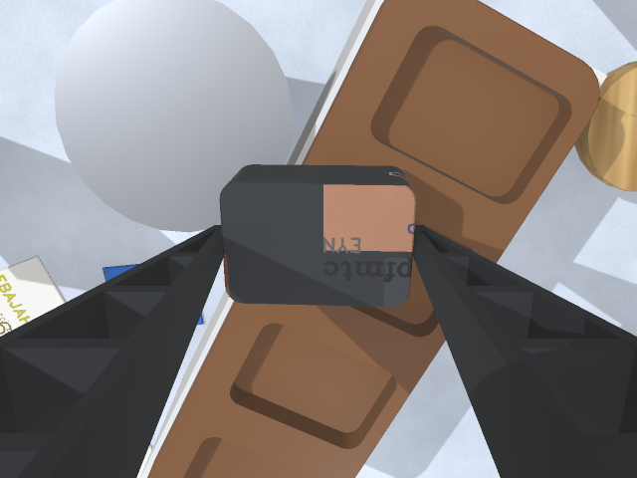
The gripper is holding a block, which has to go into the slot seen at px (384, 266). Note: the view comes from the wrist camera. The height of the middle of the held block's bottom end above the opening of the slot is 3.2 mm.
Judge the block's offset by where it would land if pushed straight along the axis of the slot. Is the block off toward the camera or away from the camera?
toward the camera
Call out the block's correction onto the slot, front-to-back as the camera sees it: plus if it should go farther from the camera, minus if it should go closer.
+18.2 mm
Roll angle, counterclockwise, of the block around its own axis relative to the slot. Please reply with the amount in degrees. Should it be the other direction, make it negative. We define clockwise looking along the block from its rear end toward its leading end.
27
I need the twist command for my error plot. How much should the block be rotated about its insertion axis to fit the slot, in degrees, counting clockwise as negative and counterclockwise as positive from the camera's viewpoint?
-27°
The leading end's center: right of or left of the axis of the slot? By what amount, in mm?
left, 16.2 mm
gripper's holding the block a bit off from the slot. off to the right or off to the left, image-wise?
to the left
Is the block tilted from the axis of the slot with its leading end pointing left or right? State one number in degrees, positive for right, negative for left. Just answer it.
3
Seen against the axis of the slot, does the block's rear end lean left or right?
left
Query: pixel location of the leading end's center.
(321, 221)
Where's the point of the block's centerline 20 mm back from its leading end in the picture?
(317, 245)
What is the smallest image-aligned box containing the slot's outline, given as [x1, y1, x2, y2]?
[288, 181, 483, 342]
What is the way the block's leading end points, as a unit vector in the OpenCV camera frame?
[0.05, -0.33, 0.94]
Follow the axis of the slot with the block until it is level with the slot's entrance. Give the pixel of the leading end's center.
(321, 218)
